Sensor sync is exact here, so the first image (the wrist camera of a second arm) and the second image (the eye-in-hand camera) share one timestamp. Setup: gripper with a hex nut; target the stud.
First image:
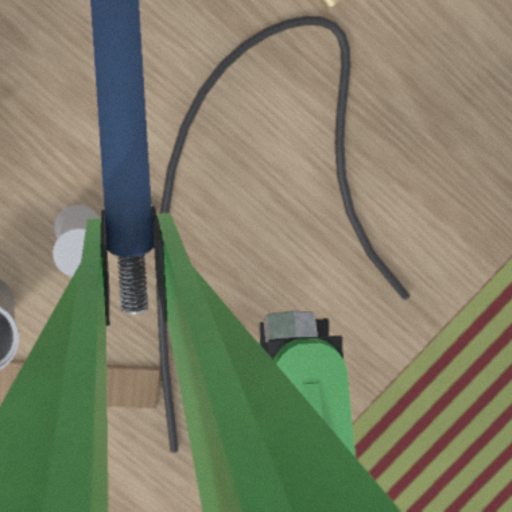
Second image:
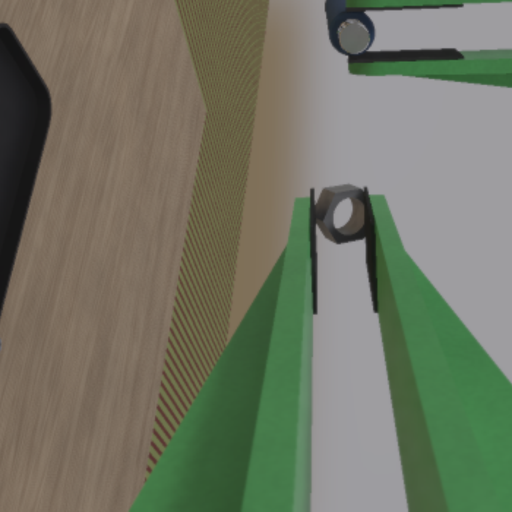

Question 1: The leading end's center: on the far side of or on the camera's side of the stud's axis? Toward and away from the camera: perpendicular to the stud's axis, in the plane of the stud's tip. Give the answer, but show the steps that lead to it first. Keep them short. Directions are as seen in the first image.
Leading end at [288, 314], stud at [134, 309]
Gap along the axis ≈ 4.8 mm
Pushed straight on, it lands at [287, 291]
Its miss has a component of 13.7 px away from the camera
Scale that way ≈ 1.65 px/mm
Offset = 13.7 / 1.65 = 8.3 mm
=> Far side
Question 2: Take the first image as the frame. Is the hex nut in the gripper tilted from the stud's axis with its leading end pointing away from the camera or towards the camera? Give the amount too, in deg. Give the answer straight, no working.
28° away
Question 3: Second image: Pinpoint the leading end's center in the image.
[336, 210]
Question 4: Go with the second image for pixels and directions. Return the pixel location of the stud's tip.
[354, 38]
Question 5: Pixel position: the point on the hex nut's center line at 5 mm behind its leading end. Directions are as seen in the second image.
[349, 216]
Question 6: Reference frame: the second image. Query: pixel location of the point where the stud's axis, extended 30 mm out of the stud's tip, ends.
[362, 55]
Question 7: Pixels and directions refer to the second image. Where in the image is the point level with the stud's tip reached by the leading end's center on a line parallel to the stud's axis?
[335, 203]
